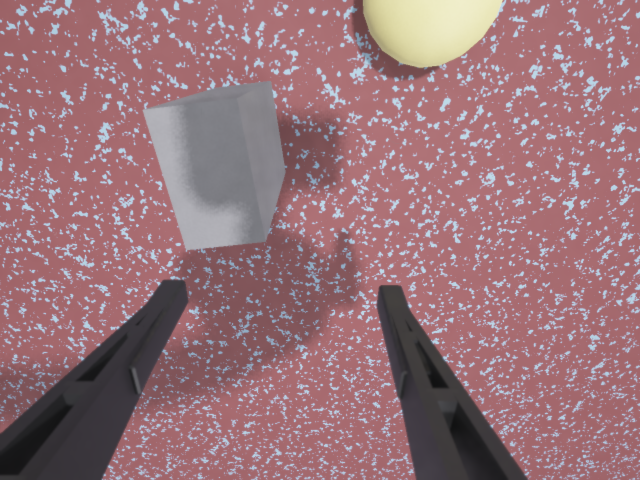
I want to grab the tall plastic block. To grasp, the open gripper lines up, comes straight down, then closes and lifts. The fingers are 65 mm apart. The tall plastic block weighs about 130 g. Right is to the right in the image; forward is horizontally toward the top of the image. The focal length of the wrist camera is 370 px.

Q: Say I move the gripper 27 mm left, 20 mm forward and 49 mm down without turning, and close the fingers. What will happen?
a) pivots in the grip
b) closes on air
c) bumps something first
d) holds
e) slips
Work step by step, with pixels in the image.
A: Open fingertips: (152, 188) and (302, 193)
Their height above the table: 63 mm
Way in: clear.
The fingers overlap it by 31 mm from their tips.
Width at the pads: 31 mm
Once gripped, the pads press on it head-on.
Weight: about 130 g
Center of mass: (236, 150), 14 mm horizontally from the middle of where it's gripped
The pads can hold that.
Answer: d
